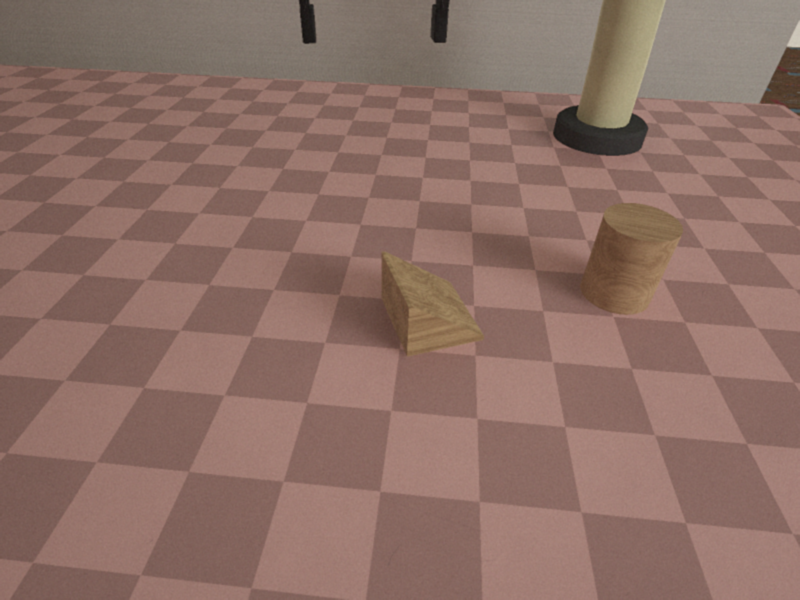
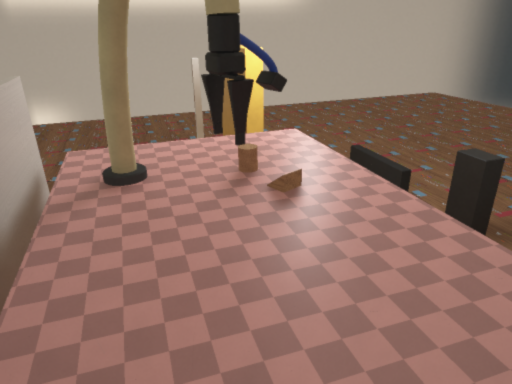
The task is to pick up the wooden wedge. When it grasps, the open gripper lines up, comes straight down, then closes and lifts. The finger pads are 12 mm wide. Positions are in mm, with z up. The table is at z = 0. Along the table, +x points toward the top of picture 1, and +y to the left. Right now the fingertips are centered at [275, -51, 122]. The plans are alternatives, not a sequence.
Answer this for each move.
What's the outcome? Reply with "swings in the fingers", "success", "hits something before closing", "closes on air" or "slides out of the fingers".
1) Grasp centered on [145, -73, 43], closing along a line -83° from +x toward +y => closes on air
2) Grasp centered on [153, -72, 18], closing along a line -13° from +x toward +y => slides out of the fingers
